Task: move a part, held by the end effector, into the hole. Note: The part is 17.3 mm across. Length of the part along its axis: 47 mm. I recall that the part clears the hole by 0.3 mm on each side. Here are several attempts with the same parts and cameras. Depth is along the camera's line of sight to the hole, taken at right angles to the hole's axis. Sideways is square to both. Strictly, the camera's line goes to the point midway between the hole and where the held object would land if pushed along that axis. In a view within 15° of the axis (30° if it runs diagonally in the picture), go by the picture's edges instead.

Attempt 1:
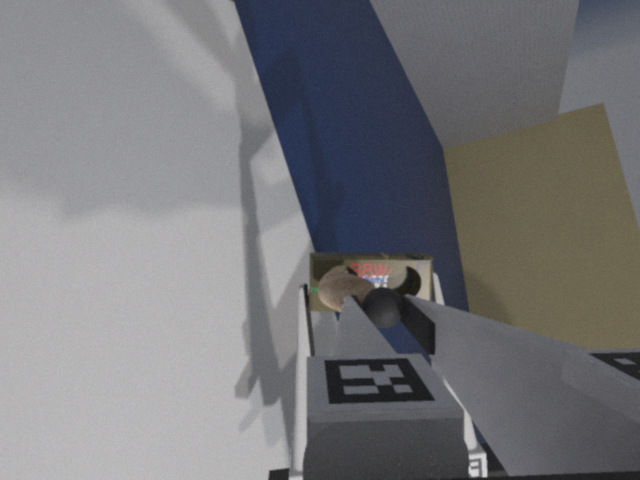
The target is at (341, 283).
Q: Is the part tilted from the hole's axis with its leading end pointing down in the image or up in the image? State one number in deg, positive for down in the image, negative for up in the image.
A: 1
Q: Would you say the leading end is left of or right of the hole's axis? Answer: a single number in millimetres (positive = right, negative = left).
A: -4.8
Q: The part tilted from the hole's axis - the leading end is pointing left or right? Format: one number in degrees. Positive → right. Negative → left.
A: -25
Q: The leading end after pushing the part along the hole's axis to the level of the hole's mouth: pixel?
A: (332, 283)

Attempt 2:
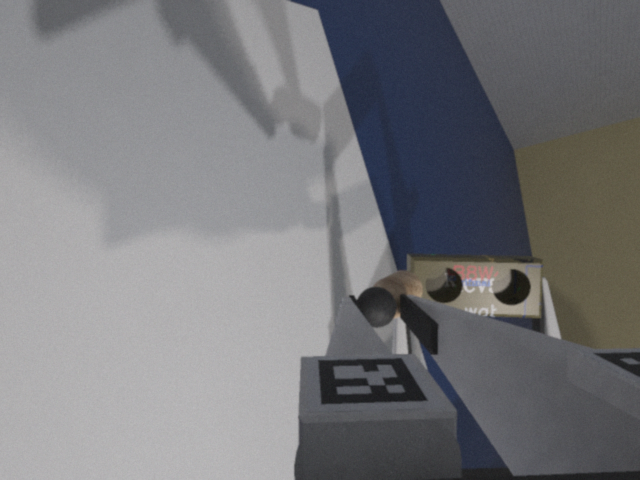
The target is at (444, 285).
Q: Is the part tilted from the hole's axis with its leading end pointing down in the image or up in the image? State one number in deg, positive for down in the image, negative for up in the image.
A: 0
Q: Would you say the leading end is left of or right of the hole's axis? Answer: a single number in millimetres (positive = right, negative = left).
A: -19.9
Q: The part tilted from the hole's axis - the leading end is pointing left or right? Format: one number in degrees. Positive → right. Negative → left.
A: 22
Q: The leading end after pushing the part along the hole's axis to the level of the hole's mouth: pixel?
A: (402, 284)

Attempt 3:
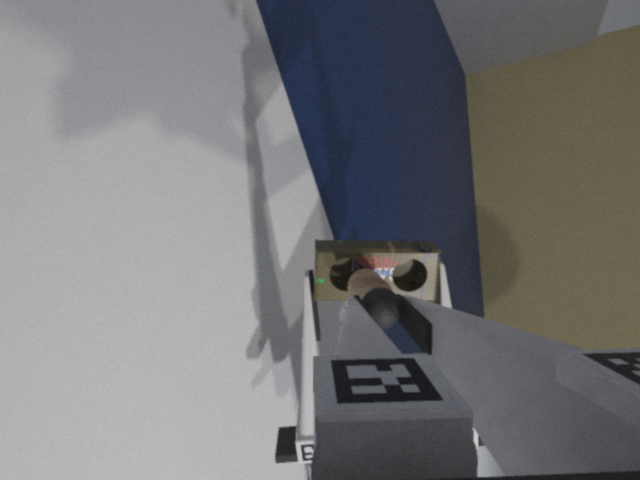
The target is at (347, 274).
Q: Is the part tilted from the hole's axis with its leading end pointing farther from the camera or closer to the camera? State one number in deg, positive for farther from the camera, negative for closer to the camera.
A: 11
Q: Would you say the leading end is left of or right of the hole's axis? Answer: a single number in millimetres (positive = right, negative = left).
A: 7.5
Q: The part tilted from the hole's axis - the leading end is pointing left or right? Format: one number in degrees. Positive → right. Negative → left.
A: -5
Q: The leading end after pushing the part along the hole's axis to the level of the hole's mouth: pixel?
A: (363, 279)

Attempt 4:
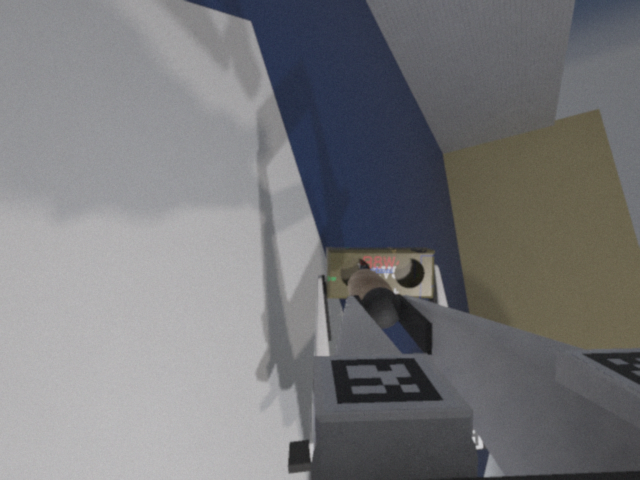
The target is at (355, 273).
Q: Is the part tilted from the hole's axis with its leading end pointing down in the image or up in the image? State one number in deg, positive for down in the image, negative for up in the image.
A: 0
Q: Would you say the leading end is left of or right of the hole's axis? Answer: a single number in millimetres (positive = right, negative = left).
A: 0.0
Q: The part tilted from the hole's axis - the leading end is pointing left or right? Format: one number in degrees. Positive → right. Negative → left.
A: 0
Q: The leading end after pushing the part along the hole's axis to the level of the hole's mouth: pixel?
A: (355, 273)

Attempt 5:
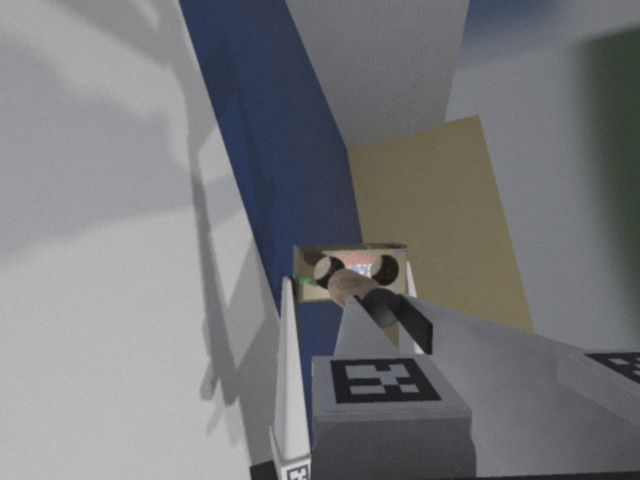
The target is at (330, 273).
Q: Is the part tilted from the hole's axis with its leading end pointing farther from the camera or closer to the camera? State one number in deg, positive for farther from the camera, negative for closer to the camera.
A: 0
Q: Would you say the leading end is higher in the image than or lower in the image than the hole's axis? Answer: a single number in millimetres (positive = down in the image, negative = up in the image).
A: 2.1
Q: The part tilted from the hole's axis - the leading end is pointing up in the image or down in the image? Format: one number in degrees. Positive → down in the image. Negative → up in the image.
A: 0
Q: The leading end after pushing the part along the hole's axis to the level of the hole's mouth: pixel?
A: (331, 278)

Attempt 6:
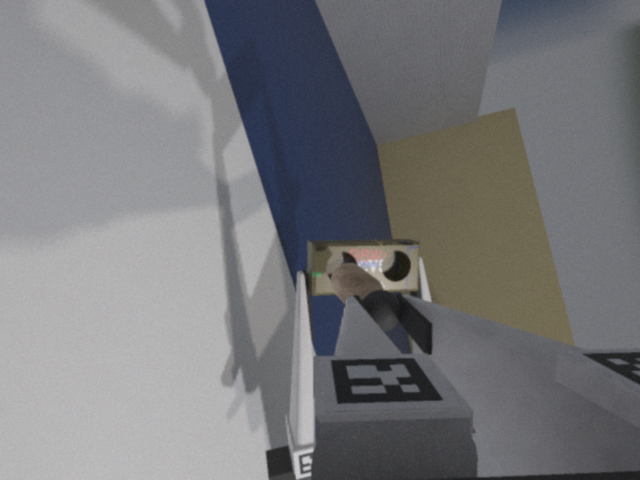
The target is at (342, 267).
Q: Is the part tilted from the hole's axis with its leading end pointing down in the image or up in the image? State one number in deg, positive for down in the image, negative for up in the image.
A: -5
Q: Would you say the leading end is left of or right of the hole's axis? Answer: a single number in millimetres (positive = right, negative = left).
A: -4.1
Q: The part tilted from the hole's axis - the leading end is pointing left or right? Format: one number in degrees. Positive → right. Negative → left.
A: -2
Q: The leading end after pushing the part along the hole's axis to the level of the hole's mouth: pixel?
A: (334, 270)

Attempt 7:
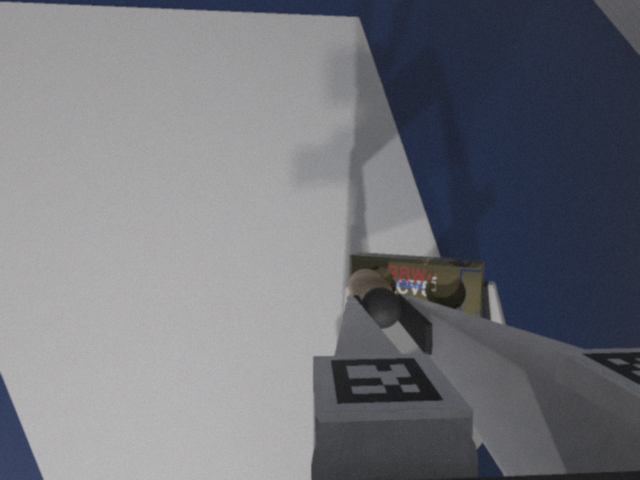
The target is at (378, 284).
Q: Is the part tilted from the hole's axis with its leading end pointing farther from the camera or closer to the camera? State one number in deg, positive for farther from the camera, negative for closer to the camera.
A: 26
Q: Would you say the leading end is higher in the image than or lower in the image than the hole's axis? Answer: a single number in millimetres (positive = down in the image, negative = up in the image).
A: -2.0
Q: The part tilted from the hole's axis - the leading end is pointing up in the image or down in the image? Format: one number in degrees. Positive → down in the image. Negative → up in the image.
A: -15
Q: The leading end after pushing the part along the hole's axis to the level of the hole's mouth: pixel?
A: (369, 284)
